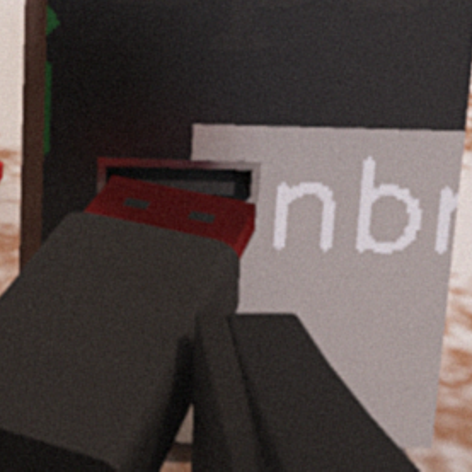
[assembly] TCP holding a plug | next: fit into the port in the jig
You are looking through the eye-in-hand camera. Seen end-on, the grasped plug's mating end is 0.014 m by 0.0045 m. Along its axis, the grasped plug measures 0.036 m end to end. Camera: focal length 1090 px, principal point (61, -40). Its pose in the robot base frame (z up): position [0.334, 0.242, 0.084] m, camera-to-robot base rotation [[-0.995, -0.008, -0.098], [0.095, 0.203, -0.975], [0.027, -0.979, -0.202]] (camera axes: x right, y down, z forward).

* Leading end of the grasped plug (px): (183, 209)
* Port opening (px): (178, 190)
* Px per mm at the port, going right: 10.2
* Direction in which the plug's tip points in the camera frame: [0.41, -0.29, 0.87]
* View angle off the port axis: 24 deg
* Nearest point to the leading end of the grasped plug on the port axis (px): (183, 210)
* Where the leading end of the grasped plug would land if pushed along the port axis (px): (178, 189)
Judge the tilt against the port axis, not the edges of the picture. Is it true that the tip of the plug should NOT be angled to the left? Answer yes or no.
no
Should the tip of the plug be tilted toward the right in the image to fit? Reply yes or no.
no
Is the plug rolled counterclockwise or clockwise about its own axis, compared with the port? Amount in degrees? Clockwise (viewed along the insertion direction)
2 deg counterclockwise
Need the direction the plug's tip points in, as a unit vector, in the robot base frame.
[-0.49, -0.86, 0.12]
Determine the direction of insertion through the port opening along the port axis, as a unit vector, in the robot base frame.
[-0.09, -1.00, 0.00]
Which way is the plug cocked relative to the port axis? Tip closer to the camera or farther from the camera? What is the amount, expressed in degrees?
0 deg
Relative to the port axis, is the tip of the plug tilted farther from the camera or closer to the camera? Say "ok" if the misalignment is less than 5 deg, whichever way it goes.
ok
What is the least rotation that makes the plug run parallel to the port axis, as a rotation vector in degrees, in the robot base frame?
[7, -1, 24]
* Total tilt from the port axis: 25 deg
